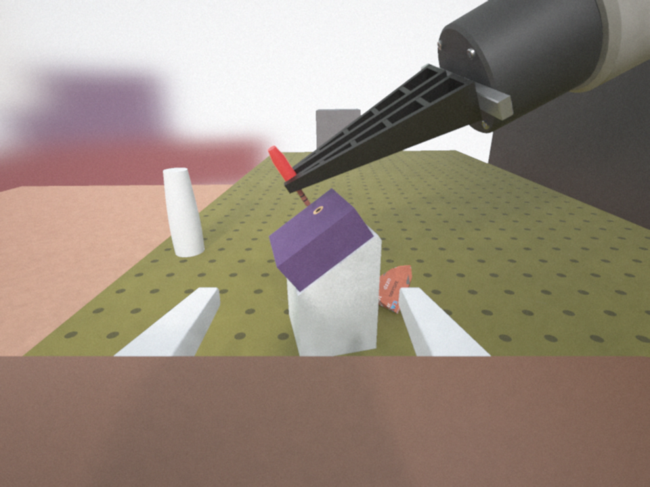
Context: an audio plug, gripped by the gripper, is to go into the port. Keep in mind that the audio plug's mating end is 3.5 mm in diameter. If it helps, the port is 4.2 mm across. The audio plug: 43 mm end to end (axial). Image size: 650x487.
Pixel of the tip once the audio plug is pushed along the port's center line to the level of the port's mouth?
(314, 212)
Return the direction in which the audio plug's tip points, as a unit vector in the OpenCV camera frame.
[0.45, 0.67, 0.58]
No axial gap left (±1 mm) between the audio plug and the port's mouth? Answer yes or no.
no
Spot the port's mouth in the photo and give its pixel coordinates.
(318, 210)
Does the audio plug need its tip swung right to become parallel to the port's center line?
yes
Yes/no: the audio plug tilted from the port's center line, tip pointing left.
yes
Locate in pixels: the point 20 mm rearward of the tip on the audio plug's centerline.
(292, 180)
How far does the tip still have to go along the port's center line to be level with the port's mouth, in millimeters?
6.7 mm
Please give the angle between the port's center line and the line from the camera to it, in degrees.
69.1°
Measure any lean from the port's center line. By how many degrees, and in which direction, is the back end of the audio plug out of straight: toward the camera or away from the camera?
9.8°, toward the camera
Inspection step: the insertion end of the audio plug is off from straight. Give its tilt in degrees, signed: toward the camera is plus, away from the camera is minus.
-9.8°
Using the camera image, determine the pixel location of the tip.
(308, 204)
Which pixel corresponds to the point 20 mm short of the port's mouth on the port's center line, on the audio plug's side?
(299, 185)
